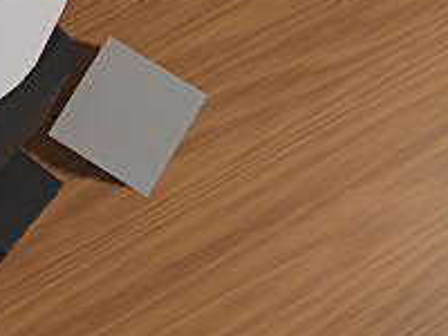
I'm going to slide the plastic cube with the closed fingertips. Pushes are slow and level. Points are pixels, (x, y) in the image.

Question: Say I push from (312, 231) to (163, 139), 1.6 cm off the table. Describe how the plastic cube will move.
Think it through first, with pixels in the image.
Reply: In the image, it goes mostly left.
The center of mass is at (129, 117).
The push's line passes through the center of mass.
Pushing left, through the center of mass, slides it with almost no turn.
Answer: It slides along with almost no turn.
